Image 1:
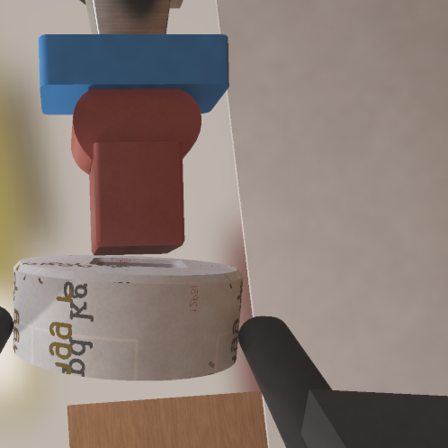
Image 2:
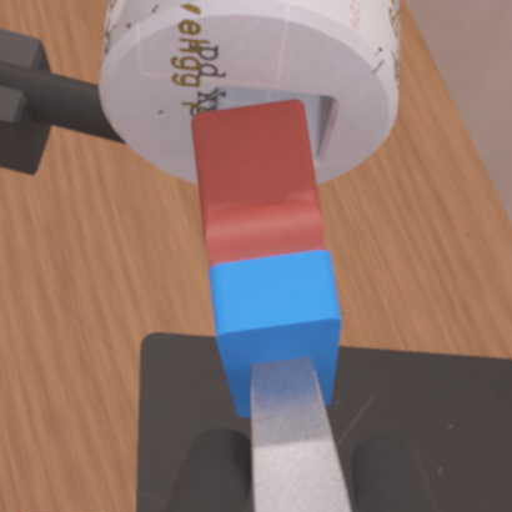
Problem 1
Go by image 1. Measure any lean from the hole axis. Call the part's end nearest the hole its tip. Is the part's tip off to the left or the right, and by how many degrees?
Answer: The right, 4°
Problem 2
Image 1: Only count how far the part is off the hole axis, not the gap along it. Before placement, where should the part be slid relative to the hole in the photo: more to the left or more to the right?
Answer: It should be slid more to the right.
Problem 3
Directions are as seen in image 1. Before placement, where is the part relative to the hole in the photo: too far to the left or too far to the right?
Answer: It's too far to the left.
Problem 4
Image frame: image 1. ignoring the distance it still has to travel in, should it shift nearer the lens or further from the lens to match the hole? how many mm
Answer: further from the lens, 3.7 mm
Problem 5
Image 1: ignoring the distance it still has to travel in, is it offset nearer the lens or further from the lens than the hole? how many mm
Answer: nearer the lens, 3.7 mm
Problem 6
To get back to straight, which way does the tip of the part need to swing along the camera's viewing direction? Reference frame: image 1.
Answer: Away from the camera
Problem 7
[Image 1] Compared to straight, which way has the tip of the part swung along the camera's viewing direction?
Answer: Toward the camera
